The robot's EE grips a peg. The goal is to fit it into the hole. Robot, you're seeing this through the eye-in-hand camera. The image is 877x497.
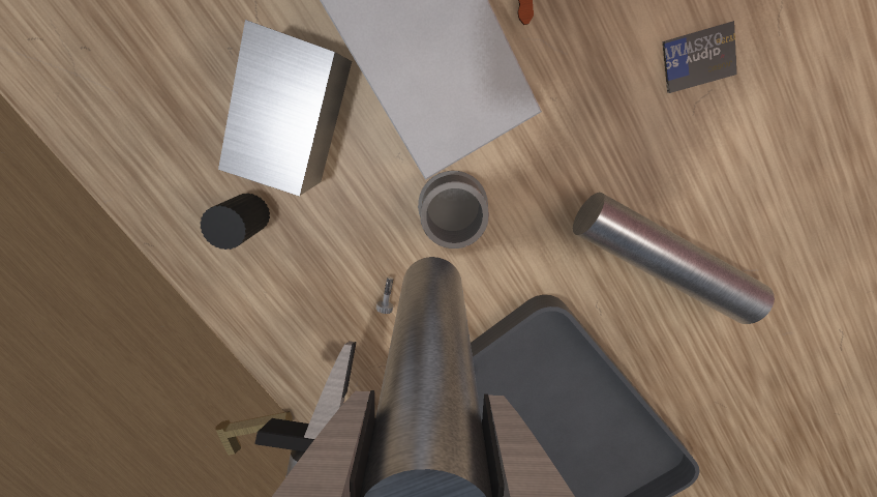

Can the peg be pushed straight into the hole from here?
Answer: Not yet. Shift the peg 11.4 mm to the right and 19.0 mm toward the viewer. Then push it straight in.
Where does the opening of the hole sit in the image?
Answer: (454, 216)
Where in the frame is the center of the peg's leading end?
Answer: (432, 284)
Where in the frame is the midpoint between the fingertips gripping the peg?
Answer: (428, 412)
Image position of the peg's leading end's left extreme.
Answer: (403, 286)
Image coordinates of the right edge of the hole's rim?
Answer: (482, 214)
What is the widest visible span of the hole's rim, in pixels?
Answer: 56
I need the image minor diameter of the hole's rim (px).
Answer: 54
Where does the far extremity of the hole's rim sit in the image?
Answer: (455, 243)
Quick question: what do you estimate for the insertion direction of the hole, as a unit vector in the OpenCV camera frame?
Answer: [0.02, -0.31, 0.95]
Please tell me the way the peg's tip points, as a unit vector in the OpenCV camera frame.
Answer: [0.02, -0.31, 0.95]
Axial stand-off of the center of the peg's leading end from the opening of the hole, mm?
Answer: Hard to tell when looking along the axis: about 25 to 46 mm. A look from the side would settle it.
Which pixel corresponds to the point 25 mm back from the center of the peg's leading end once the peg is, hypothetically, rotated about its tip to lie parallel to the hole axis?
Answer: (431, 312)
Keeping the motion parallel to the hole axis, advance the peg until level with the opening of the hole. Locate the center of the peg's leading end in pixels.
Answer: (433, 254)
